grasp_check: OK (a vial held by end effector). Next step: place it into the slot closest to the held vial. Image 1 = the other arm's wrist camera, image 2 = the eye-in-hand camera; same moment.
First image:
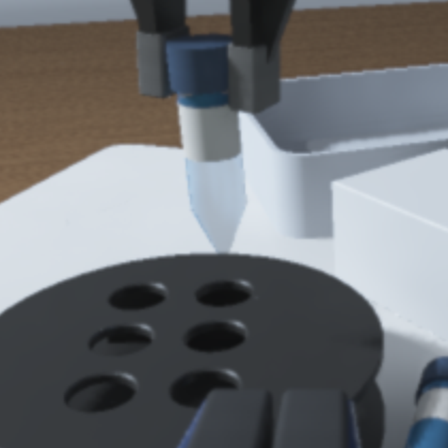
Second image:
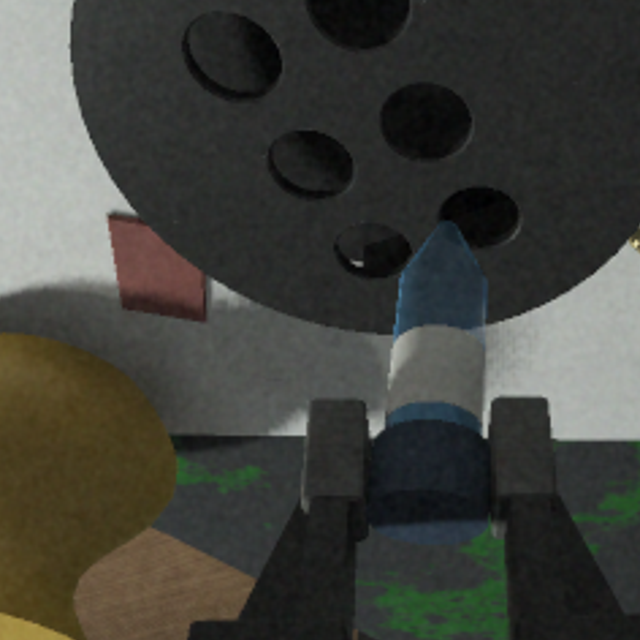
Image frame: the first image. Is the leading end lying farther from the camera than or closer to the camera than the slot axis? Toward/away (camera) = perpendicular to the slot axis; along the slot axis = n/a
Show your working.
The first image: leading end at [223, 250], slot at [215, 335]
The second image: leading end at [447, 228], slot at [426, 124]
Let g be the gap along the axis, d the offset away from the first image's camera, and s the offset to the right in the first image
s ≈ 3.9 mm
In the first image it looks 21.6 mm out along the axis: 0.87 g + 0.49 d = 21.6
In the second image it looks 16.3 mm out along the axis: 0.6 g - 0.63 d - 0.49 s = 16.3
Solving: g = 26.8 mm, d = -3.4 mm
Final answer: closer
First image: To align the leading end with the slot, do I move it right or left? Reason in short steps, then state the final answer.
Leading end at [223, 250], slot at [215, 335]
Gap along the axis ≈ 26.6 mm
Pushed straight in, it lands at [230, 340]
Its miss has a component of 14.5 px right
Scale that way ≈ 3.7 px/mm
Offset = 14.5 / 3.7 = 3.9 mm
Final answer: left
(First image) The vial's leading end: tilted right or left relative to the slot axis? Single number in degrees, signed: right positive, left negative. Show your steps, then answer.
Leading end at [223, 250]
50 mm back along its center line: [204, 61]
If it were straight, that would be at [206, 60]
The difference has a component of 2.5 px left
At about 4.21 px/mm, that's 2.5 / 4.21 = 0.6 mm
Its tail end leans asin(0.6 / 50) = 1° that way, so its leading end points right
Final answer: +1
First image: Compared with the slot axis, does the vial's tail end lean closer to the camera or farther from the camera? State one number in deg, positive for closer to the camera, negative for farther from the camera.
+1
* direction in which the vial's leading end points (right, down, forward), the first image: [0.04, 0.92, 0.39]
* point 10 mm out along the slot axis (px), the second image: [423, 159]
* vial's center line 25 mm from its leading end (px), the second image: [439, 344]
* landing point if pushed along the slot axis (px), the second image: [454, 129]
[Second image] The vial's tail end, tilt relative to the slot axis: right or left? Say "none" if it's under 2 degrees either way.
none
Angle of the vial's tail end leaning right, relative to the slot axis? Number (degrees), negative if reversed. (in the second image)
0
